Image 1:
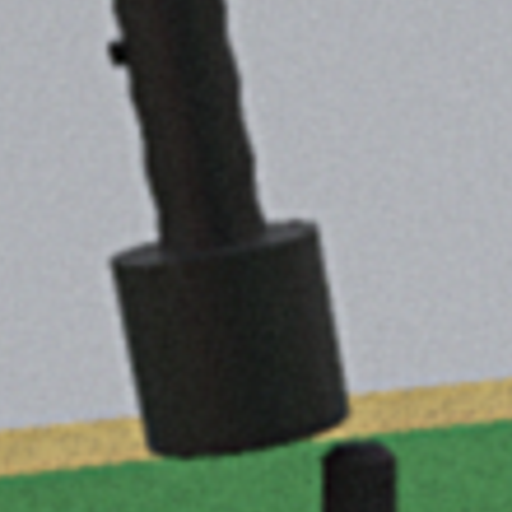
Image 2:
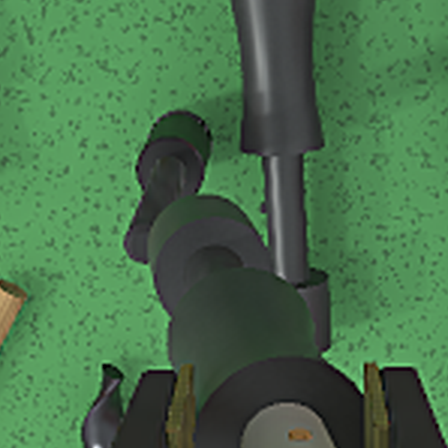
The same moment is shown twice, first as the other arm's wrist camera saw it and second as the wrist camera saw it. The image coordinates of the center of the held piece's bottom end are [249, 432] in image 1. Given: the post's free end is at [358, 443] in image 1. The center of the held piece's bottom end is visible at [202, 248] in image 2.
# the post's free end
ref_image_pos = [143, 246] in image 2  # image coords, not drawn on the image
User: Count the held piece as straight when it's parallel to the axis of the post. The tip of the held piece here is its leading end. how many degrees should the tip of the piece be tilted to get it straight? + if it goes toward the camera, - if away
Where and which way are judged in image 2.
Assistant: +4°

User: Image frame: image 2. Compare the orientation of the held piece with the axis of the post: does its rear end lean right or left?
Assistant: Right

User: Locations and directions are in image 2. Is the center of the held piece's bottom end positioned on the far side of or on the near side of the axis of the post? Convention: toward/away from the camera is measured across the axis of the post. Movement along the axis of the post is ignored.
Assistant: Near side
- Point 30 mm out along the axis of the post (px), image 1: [350, 94]
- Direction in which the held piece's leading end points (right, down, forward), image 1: [0.15, 0.95, 0.28]
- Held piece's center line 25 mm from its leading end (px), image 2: [220, 292]
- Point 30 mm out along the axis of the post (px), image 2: [122, 304]
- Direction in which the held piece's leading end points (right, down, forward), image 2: [-0.16, -0.36, 0.92]
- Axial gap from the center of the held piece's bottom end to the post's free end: 2 mm
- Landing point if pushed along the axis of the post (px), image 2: [203, 245]
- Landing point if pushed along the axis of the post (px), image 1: [250, 450]
